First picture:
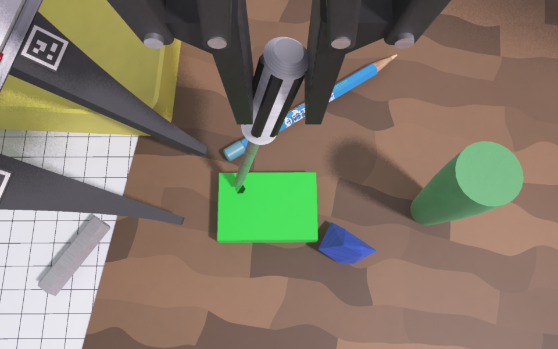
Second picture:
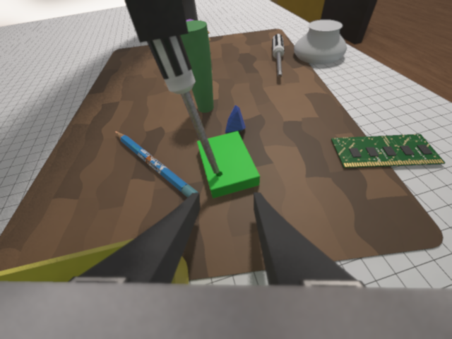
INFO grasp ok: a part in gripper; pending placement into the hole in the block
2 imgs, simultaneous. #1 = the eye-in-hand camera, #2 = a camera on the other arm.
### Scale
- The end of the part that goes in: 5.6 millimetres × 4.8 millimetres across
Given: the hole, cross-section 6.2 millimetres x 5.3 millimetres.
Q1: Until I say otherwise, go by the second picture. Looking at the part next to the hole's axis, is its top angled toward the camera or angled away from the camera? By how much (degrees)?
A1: away, 12.0°
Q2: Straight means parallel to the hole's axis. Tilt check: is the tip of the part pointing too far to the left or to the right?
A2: right
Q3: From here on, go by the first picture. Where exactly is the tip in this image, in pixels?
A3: [238, 184]
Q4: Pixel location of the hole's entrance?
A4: [240, 189]
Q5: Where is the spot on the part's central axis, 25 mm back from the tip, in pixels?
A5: [244, 166]
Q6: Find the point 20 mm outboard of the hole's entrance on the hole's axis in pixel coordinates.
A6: [237, 180]
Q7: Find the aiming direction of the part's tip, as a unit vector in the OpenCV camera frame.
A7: [-0.22, 0.38, 0.90]
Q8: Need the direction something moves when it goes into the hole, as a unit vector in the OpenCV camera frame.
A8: [0.00, 0.26, 0.97]
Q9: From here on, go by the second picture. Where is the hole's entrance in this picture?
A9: [219, 173]
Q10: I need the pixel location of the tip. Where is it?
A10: [216, 171]
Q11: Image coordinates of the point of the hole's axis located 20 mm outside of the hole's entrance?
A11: [216, 156]
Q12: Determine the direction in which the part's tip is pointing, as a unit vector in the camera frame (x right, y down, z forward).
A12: [0.26, 0.74, 0.62]
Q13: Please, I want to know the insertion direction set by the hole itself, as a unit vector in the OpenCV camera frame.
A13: [0.08, 0.64, 0.77]
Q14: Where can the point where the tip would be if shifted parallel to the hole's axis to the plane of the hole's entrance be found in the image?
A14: [217, 175]
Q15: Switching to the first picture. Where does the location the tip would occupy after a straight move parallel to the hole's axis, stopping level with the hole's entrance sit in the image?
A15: [238, 186]
